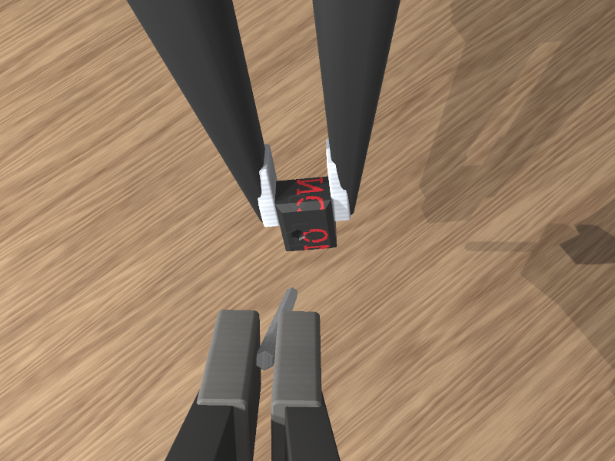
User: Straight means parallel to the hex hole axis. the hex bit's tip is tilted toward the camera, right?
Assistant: no
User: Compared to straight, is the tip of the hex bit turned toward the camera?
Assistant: No
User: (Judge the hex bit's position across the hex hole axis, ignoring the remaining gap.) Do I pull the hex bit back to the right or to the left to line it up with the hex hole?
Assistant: right
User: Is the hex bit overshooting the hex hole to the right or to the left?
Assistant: left
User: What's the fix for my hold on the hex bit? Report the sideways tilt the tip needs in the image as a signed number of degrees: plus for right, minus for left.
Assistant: -4.1°
